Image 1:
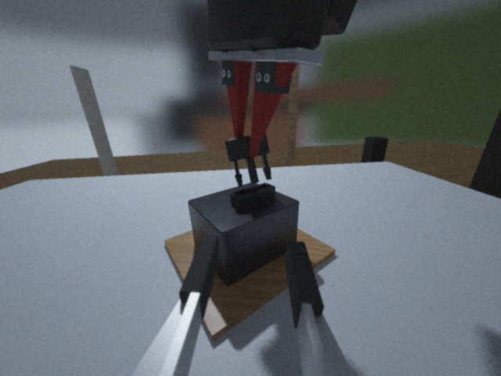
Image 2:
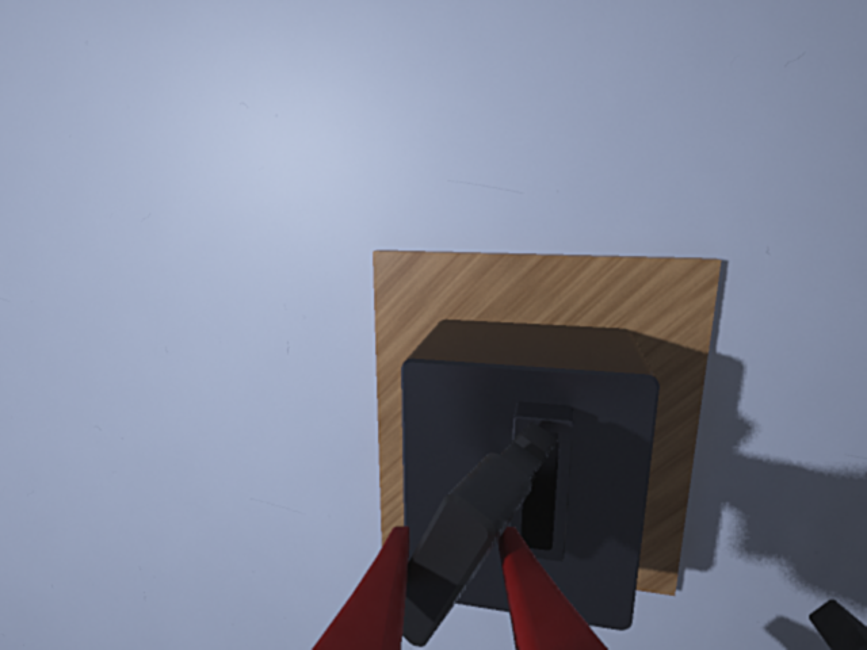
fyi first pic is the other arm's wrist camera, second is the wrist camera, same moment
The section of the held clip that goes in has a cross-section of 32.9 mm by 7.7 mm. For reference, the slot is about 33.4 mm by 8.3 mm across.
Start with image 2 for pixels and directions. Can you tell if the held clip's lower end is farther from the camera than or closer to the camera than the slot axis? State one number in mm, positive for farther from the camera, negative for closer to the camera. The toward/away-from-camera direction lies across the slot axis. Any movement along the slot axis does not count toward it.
-5.7
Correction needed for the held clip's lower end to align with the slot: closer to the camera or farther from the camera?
farther
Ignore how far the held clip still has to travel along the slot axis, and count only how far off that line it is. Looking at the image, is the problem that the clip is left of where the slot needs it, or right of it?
It's left of it.
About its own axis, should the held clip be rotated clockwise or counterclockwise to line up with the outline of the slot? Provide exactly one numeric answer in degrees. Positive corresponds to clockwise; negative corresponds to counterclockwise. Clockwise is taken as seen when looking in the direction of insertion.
-25
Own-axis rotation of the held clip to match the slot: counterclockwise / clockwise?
counterclockwise
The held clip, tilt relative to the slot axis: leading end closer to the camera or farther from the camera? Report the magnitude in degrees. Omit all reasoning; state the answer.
1° closer
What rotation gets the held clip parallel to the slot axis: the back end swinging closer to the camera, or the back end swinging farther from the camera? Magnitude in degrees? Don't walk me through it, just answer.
1° closer
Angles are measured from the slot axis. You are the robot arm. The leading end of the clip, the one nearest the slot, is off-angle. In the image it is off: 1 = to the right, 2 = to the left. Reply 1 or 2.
1
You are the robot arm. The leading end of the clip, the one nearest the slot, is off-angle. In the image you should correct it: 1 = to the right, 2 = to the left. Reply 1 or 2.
2
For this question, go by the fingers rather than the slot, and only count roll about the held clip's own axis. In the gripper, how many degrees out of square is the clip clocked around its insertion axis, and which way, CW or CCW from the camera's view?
25° CW
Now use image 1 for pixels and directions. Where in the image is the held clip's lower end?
(254, 182)
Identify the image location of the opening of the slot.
(253, 189)
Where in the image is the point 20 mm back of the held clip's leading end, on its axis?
(250, 160)
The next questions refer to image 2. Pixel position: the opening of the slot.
(539, 491)
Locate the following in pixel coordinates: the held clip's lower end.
(517, 474)
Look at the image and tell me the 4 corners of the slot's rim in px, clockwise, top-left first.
(525, 429), (560, 432), (552, 551), (520, 546)
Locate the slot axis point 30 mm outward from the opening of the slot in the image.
(534, 573)
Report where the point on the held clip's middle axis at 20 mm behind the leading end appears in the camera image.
(482, 517)
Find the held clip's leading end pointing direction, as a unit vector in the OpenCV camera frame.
[0.50, -0.23, 0.83]
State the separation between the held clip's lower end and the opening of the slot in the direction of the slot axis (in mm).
3.2
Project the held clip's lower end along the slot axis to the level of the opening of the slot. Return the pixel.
(518, 468)
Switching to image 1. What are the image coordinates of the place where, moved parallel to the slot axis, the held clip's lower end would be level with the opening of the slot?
(254, 186)
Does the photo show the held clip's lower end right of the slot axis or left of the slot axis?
right
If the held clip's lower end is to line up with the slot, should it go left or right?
left
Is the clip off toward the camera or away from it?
away
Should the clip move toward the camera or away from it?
toward
